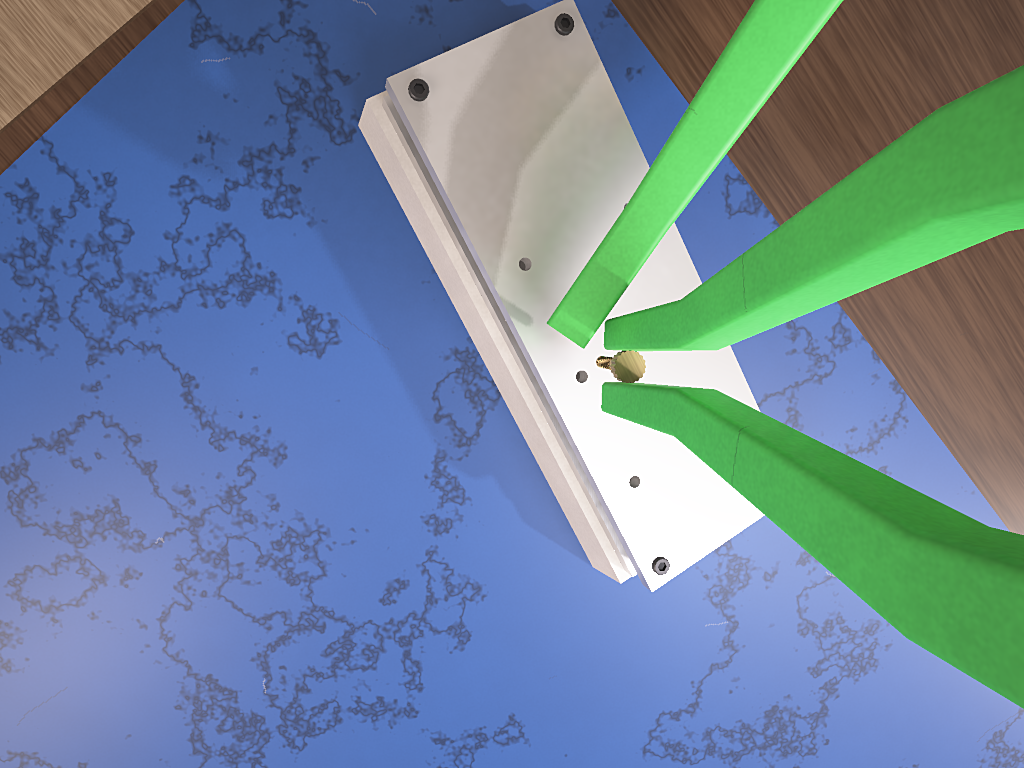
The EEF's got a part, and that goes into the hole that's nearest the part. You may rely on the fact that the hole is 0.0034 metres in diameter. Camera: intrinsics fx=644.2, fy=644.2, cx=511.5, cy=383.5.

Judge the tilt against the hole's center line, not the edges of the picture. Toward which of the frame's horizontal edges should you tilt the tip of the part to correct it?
Toward the bottom edge
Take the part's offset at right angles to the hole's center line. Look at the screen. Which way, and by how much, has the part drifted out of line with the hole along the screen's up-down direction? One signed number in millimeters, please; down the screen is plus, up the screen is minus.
-4 mm
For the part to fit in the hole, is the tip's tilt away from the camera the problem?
Yes
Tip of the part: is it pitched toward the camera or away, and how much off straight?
Away, 5°
